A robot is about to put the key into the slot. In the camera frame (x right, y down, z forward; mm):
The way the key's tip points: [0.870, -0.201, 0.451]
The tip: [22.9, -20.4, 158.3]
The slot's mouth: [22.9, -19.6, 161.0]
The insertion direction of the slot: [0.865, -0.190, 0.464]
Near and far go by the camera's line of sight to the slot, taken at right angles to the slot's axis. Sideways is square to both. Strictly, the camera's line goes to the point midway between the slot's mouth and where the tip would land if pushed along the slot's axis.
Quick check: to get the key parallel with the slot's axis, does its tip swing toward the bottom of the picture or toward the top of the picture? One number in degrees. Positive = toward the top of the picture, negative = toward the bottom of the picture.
-1

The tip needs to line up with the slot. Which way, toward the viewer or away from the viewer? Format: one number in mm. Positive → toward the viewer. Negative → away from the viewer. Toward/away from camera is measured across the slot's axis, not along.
-2

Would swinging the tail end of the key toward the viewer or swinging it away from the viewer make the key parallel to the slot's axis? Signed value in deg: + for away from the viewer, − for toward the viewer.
-1

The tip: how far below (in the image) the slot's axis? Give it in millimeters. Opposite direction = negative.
-1
